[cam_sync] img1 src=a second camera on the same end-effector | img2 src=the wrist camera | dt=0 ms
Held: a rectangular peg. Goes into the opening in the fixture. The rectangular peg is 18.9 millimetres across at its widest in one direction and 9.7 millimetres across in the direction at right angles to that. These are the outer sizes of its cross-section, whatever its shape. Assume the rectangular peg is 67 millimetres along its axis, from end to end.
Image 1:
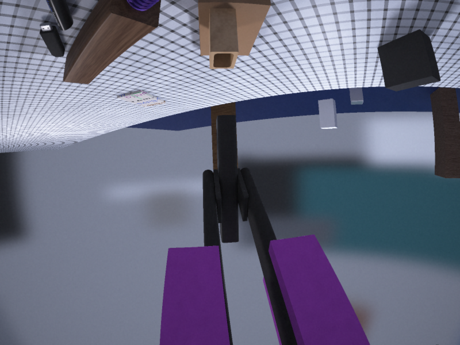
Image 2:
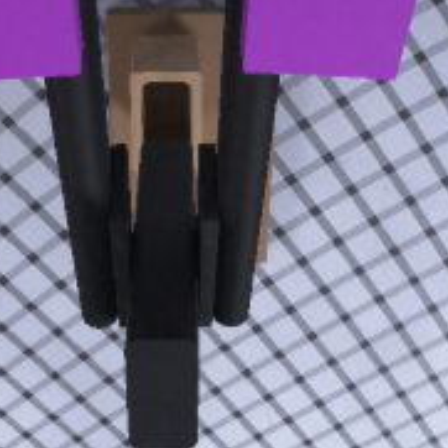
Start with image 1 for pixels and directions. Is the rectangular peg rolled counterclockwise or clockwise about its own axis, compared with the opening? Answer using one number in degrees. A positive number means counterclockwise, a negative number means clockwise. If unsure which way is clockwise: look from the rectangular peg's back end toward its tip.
0

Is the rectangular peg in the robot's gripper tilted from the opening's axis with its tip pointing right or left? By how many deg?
1° right
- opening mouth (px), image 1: x=223, y=60
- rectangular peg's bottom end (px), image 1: x=225, y=118
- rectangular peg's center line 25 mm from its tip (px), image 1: x=226, y=163
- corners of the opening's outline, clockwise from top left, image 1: x=214, y=53, x=234, y=53, x=230, y=67, x=213, y=67
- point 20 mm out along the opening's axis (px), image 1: x=224, y=92
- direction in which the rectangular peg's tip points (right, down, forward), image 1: [-0.03, -1.00, -0.08]
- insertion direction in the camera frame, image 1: [-0.04, -1.00, -0.08]
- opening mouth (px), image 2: x=166, y=122
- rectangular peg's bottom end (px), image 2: x=167, y=184
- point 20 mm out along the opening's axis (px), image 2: x=166, y=156
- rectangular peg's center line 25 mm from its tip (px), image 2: x=165, y=245
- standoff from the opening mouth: 35 mm
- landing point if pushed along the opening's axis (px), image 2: x=166, y=120
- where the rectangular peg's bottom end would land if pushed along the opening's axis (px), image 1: x=223, y=60
